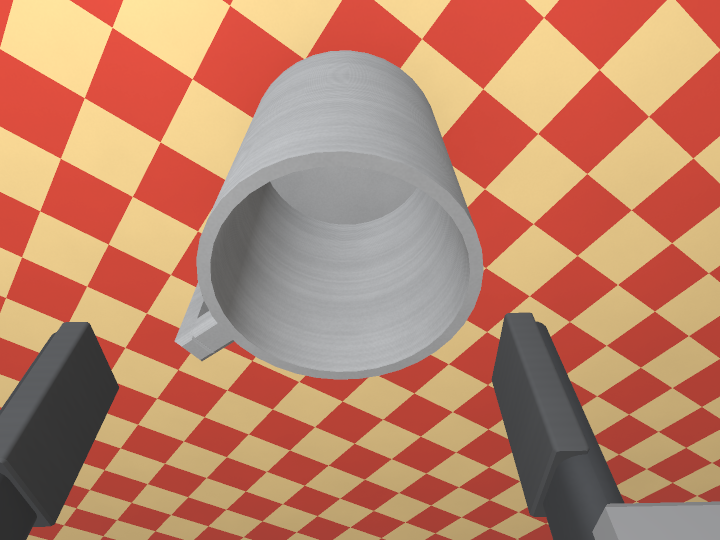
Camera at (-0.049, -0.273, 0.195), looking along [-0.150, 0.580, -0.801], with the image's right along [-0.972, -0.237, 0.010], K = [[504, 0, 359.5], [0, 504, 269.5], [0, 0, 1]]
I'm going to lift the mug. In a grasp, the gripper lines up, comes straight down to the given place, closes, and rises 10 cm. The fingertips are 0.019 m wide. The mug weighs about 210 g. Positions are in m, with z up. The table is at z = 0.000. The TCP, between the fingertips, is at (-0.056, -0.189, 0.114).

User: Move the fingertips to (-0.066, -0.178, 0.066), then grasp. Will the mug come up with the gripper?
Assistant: Yes.
